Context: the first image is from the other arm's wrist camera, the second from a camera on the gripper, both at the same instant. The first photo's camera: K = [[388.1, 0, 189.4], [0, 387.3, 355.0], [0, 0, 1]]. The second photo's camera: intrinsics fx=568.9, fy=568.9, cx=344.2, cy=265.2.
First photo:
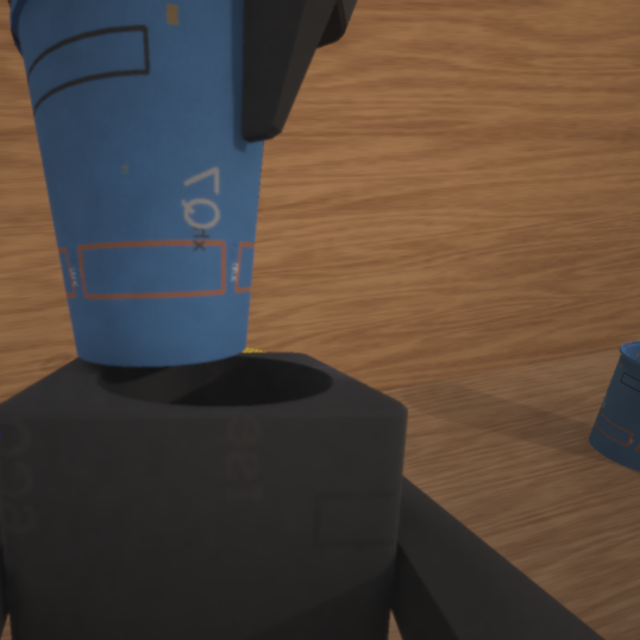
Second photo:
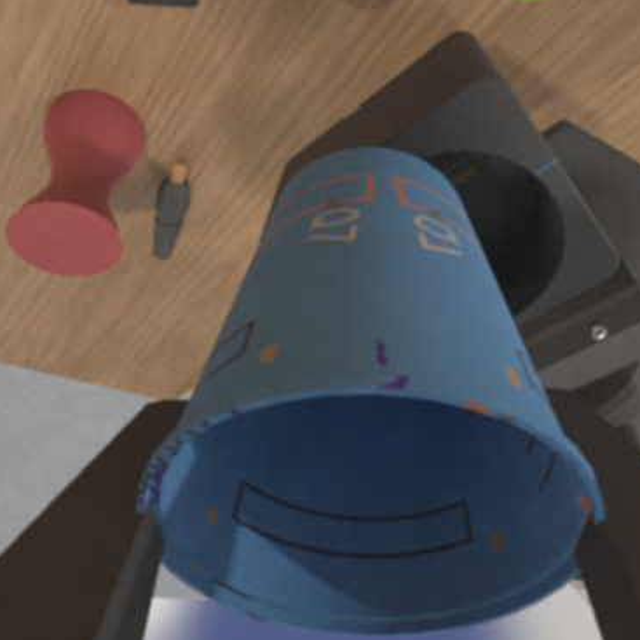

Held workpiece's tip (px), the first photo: (162, 346)
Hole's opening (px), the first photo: (212, 373)
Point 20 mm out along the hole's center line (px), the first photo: (213, 289)
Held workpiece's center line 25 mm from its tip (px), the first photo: (158, 256)
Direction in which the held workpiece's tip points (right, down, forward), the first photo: [0.03, 0.98, 0.21]
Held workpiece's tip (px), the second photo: (368, 236)
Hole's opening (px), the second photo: (454, 252)
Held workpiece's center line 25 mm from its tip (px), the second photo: (367, 303)
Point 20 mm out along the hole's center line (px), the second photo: (464, 299)
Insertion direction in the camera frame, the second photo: [0.05, -0.55, 0.84]
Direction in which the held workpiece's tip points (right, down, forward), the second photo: [0.04, -0.59, 0.80]
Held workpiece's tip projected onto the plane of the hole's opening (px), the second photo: (368, 228)
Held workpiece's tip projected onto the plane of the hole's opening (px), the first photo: (162, 360)
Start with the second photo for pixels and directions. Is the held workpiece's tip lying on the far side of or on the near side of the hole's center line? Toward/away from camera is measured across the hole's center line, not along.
Near side
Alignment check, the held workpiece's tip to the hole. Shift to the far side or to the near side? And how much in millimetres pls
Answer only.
Far side, 9.5 mm
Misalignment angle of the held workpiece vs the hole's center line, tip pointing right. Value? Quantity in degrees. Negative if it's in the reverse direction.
0
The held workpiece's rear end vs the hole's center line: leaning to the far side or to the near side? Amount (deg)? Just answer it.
Far side, 3°
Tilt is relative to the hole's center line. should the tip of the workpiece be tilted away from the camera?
yes
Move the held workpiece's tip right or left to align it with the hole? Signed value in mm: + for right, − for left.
20.8
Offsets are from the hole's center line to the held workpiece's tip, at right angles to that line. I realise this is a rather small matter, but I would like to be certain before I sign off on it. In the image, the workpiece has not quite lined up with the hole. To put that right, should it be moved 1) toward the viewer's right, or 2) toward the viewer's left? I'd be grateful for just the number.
1
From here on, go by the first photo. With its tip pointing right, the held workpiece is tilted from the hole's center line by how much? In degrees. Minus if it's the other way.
1
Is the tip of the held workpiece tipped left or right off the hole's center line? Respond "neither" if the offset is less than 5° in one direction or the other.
neither
